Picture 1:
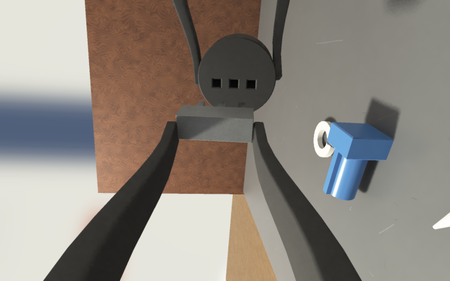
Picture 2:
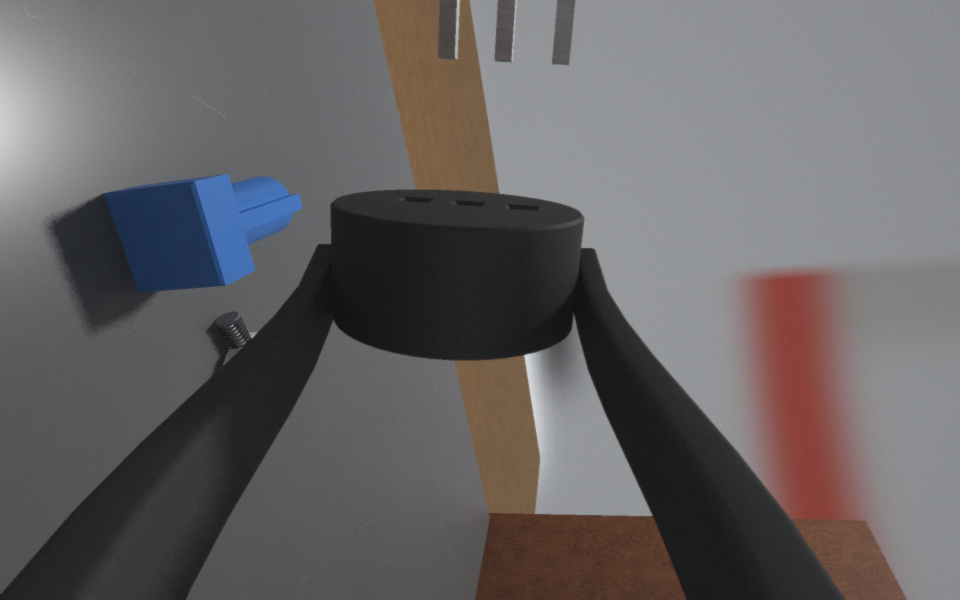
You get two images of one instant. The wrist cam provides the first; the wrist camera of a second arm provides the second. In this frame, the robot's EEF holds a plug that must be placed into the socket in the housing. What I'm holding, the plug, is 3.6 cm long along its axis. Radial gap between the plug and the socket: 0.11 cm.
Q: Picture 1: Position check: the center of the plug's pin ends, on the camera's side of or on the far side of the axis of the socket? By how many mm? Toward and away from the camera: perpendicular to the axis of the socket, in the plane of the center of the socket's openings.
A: far side, 6 mm
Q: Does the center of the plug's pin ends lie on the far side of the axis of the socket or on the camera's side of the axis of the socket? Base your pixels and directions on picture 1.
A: far side
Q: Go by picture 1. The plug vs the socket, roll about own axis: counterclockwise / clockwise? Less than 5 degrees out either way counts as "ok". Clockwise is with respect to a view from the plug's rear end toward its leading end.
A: ok
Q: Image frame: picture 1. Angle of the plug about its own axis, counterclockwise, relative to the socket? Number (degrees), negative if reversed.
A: 0.0
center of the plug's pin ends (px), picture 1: x=221, y=104
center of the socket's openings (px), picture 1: x=233, y=83
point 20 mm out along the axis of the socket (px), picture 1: x=232, y=92
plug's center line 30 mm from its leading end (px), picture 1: x=215, y=124
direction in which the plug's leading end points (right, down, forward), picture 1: [0.09, -0.46, 0.88]
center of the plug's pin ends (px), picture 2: x=503, y=61
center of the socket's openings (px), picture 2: x=468, y=203
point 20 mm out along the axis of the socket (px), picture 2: x=473, y=108
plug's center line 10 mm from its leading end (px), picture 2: x=506, y=8
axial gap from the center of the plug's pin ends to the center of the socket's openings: 30 mm
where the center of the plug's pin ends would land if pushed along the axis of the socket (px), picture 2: x=494, y=202
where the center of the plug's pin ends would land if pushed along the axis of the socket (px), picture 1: x=226, y=89
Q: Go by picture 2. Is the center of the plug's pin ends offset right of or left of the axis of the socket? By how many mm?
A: right, 6 mm
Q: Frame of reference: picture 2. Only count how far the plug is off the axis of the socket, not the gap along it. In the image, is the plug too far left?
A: No
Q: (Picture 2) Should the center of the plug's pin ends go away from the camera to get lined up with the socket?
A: no
